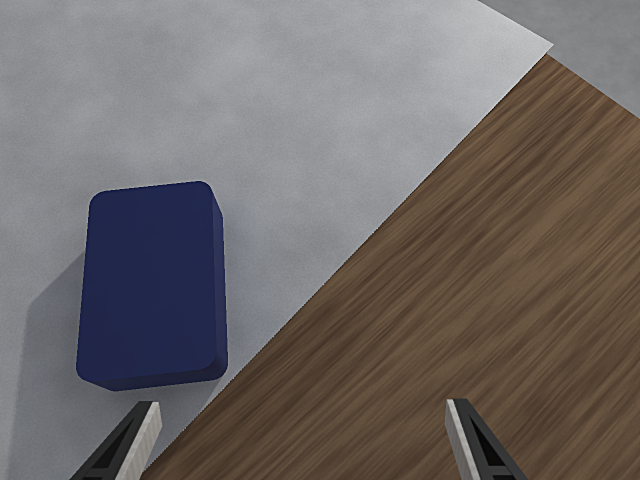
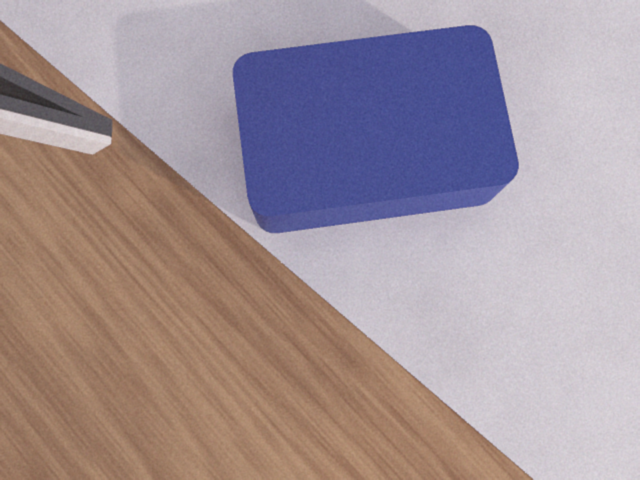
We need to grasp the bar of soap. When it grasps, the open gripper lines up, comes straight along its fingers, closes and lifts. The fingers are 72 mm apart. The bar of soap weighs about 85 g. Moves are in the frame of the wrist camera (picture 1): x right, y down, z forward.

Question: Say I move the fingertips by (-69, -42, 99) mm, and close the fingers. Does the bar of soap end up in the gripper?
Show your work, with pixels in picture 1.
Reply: Open fingertips: (71, 245) and (234, 242)
Their height above the table: 13 mm
Way in: clear.
The fingers overlap it by 19 mm from their tips.
Width at the pads: 55 mm
Once gripped, the pads press on it about 5° from head-on.
Weight: about 85 g
Center of mass: (157, 283)
The pads can hold that.
Answer: Yes
